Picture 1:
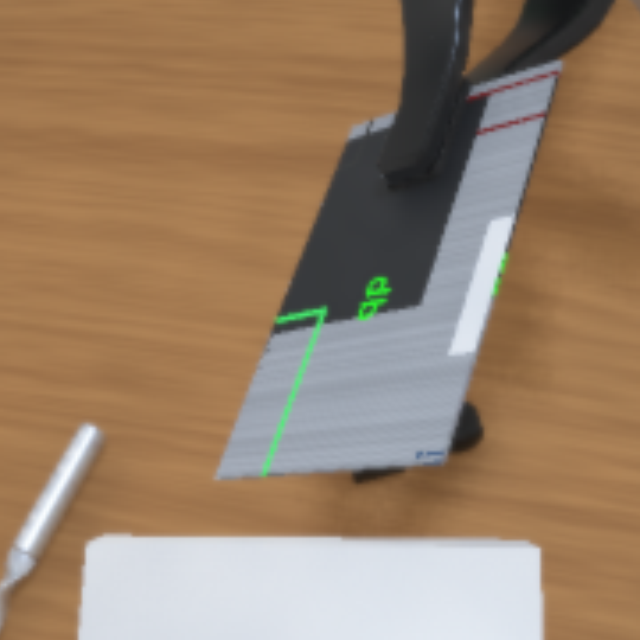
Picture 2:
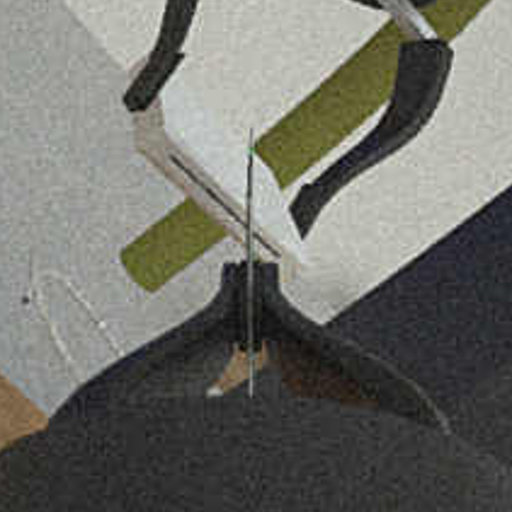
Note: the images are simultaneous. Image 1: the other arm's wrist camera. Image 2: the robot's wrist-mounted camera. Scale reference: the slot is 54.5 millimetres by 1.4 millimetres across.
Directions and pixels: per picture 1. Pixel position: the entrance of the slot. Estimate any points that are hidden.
x=319, y=546
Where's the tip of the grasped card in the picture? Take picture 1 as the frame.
x=318, y=472
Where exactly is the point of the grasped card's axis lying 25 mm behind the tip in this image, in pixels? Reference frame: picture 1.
x=362, y=346
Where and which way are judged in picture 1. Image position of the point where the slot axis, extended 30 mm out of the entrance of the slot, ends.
x=323, y=389
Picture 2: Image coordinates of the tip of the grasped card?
x=252, y=209
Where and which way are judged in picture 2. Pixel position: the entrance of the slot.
x=227, y=210
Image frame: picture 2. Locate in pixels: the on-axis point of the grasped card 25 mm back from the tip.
x=251, y=234
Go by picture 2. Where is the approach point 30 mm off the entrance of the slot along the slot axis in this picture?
x=242, y=259
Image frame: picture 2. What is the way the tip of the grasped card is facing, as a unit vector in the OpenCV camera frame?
[-0.01, -0.23, 0.97]
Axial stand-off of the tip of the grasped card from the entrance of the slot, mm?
10.0 mm
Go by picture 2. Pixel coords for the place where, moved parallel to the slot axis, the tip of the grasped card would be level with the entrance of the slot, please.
x=246, y=194
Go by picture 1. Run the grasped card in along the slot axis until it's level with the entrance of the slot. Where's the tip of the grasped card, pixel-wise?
x=316, y=528
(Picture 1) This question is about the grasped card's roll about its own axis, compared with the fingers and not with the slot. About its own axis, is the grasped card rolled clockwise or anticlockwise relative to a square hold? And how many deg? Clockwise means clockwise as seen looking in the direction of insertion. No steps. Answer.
0.0 degrees
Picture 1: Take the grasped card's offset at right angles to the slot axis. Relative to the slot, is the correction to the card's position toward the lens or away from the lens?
Away from the lens
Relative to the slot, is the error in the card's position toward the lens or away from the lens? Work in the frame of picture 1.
Toward the lens
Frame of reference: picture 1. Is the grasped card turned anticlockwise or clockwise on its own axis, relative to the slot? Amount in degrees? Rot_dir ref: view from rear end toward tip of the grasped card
41.0 degrees clockwise
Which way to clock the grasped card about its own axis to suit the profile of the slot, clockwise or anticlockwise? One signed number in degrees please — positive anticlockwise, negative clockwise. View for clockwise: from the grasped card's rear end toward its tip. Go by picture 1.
41.0
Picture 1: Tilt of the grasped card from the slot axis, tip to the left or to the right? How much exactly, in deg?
16.5 degrees left
